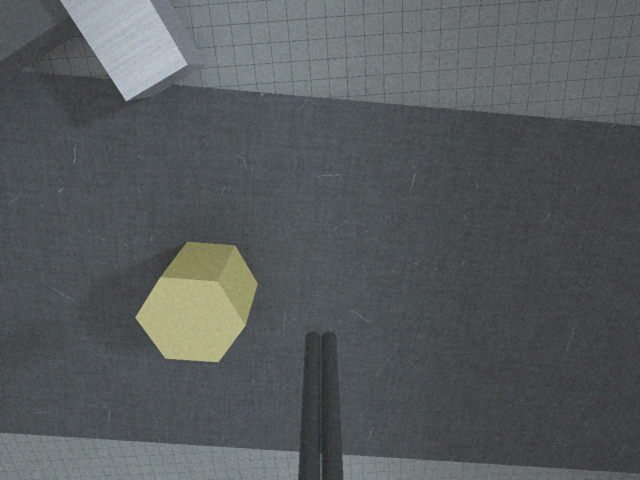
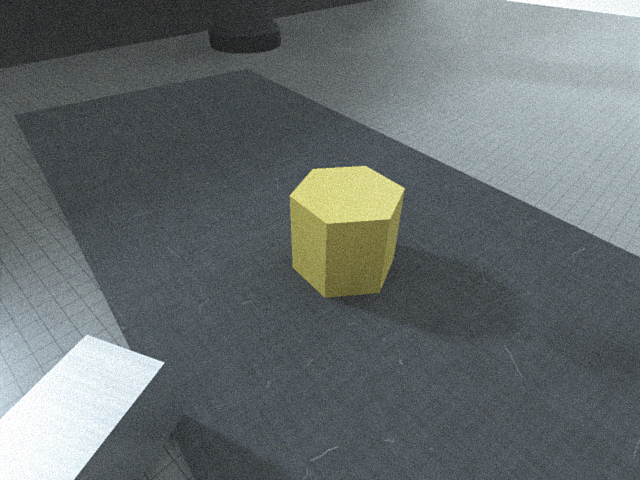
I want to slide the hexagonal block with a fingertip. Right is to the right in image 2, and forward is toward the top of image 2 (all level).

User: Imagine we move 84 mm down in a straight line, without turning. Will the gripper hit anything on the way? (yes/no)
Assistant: no
